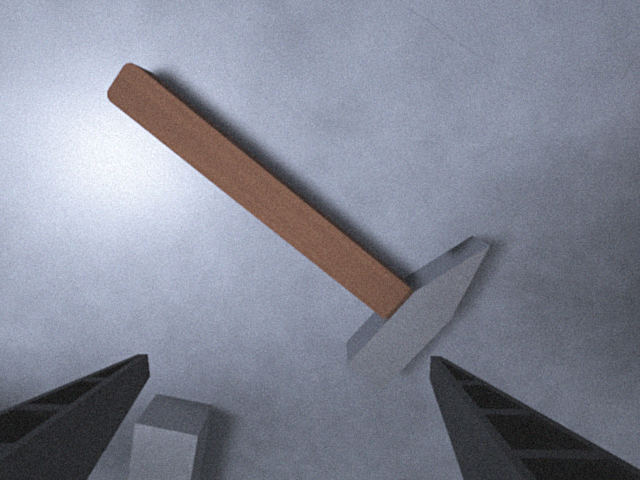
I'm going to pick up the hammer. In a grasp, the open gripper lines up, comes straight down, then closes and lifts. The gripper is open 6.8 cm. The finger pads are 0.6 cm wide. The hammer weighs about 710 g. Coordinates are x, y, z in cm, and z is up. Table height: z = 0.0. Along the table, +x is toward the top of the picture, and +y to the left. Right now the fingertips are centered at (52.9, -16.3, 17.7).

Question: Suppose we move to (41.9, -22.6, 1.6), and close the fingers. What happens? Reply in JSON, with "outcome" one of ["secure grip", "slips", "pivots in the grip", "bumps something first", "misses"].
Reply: {"outcome": "misses"}

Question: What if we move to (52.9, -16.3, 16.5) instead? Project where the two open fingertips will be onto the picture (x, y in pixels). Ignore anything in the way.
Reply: (168, 343) and (419, 344)

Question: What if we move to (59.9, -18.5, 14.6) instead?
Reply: (251, 84) and (494, 82)

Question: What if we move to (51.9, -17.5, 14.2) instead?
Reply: (234, 338) and (438, 339)
